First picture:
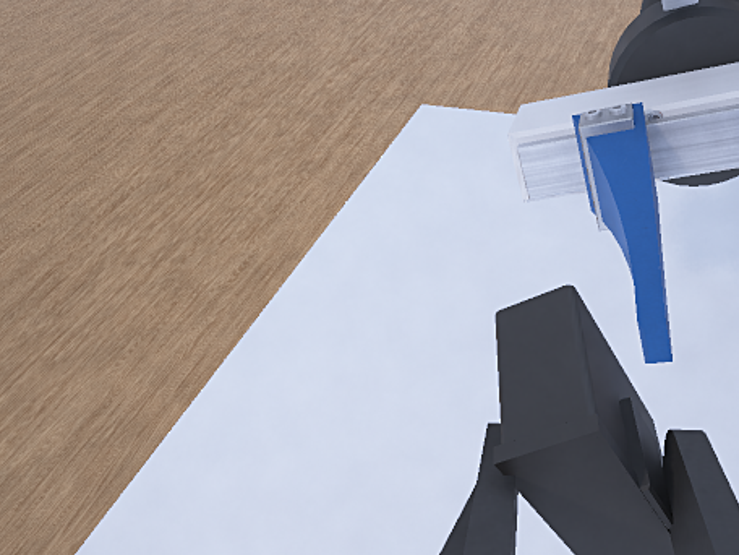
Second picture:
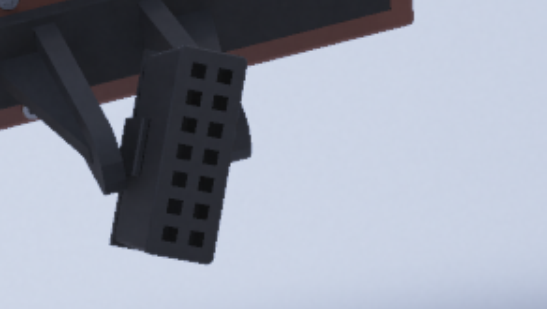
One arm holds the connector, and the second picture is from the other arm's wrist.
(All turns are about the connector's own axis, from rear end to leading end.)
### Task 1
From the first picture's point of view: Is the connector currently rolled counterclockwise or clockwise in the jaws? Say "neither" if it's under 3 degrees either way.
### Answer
counterclockwise
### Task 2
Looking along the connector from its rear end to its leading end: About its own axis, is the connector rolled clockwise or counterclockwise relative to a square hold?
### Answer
counterclockwise
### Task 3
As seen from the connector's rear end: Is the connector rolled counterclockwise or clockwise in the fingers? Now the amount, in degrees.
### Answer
counterclockwise, 25 degrees
